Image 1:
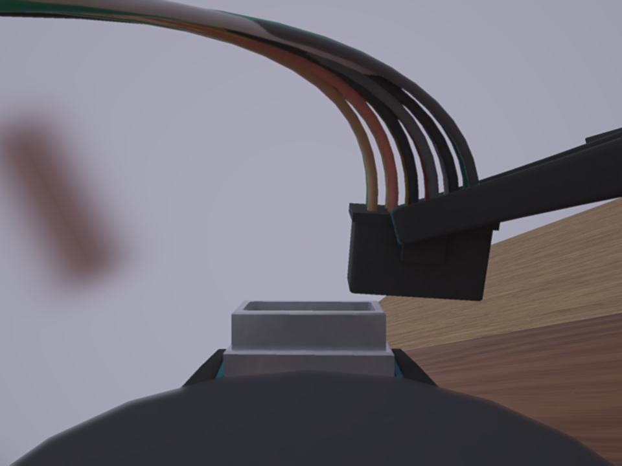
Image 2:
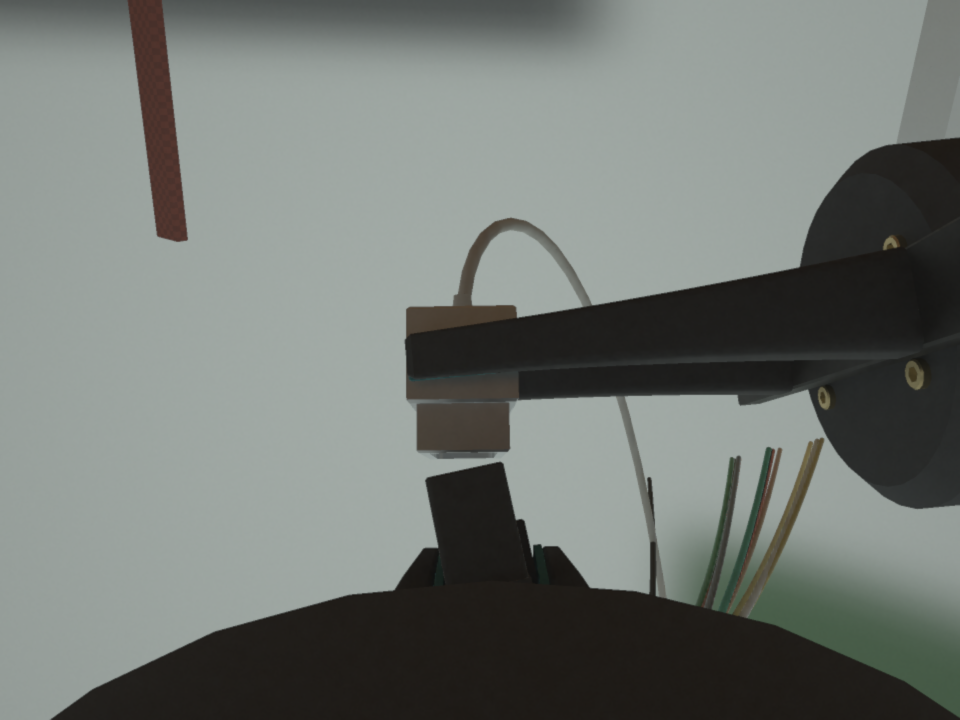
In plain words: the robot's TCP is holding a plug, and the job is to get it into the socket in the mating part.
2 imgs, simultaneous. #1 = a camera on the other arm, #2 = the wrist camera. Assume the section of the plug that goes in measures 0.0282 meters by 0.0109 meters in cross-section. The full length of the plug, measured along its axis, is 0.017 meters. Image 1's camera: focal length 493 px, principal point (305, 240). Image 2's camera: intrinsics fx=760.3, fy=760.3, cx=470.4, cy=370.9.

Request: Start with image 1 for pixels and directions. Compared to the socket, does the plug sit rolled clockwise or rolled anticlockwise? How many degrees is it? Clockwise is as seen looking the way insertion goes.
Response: 1 degree anticlockwise

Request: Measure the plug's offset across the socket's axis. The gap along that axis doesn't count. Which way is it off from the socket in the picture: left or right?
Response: Right

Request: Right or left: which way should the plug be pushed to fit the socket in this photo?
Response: It should be pushed to the left.

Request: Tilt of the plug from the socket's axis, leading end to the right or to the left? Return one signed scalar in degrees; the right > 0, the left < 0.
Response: -5

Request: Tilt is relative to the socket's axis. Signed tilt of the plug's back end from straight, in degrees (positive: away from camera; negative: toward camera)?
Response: -11°

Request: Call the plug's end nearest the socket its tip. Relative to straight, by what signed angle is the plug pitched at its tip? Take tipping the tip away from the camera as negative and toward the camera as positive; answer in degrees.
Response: -11°
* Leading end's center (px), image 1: (411, 289)
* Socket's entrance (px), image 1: (309, 305)
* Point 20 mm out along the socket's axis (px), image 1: (309, 216)
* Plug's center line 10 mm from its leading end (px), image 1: (416, 245)
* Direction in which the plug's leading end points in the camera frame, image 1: [-0.06, 0.97, 0.24]
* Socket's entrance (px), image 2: (464, 456)
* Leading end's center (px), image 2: (467, 476)
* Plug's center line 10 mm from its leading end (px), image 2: (481, 542)
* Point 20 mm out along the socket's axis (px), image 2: (466, 568)
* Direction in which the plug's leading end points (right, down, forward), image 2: [-0.21, -0.96, 0.21]
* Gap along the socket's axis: 4.0 mm
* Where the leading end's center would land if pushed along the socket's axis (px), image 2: (466, 450)
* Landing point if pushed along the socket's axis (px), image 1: (411, 306)
